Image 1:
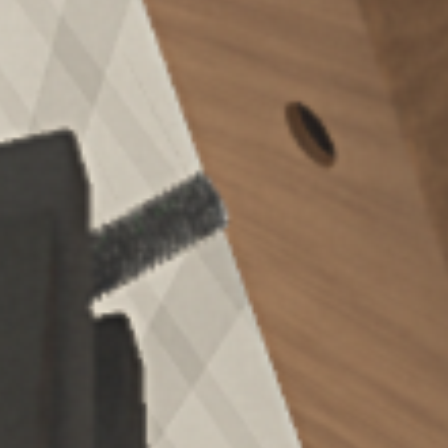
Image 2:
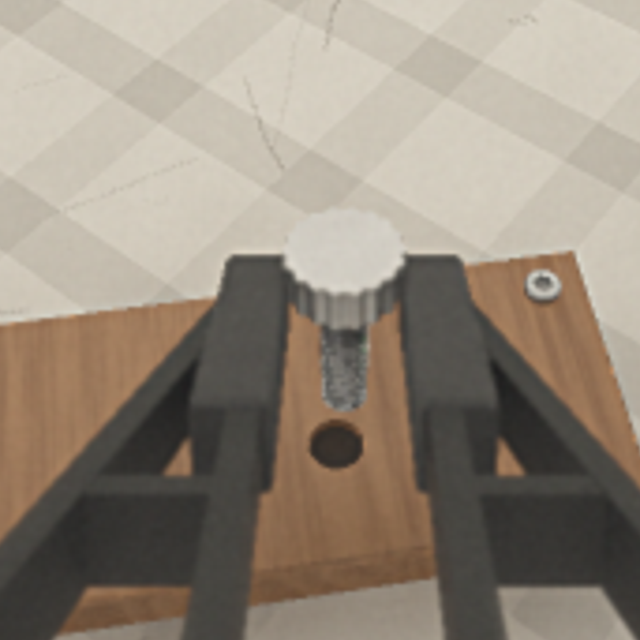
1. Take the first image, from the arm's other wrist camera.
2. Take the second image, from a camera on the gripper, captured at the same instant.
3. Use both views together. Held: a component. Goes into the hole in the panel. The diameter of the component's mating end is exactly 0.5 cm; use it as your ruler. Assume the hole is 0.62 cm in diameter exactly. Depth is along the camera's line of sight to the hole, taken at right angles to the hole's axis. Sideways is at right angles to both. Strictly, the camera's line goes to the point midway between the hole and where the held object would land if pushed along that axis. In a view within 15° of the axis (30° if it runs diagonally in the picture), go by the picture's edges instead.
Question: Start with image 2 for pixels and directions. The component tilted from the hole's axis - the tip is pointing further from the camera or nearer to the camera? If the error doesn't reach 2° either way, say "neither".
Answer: nearer

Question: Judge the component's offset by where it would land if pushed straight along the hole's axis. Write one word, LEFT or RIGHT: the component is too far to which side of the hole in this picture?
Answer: RIGHT

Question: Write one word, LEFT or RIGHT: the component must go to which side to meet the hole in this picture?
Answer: LEFT

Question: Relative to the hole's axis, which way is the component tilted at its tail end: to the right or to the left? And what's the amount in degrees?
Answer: 0°

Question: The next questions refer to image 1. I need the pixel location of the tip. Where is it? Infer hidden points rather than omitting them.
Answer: (213, 198)

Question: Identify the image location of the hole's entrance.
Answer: (310, 134)

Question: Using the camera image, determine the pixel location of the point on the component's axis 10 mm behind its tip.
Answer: (106, 258)

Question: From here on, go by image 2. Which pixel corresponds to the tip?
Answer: (344, 395)

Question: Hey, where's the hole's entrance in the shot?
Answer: (336, 444)

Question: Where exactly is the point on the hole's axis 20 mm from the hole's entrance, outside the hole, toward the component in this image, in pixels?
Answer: (335, 340)

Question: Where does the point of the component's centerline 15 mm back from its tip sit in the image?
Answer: (344, 294)

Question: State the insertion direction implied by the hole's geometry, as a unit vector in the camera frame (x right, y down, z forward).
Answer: [0.00, 0.72, 0.69]

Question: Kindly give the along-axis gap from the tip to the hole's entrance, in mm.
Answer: 11

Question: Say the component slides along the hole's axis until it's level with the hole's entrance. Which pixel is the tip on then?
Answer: (344, 449)

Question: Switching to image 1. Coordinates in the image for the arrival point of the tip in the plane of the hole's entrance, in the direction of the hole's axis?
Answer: (313, 128)

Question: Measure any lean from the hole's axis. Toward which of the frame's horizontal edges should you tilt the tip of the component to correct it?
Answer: Toward the top edge

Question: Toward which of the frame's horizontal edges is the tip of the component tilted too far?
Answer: Toward the bottom edge
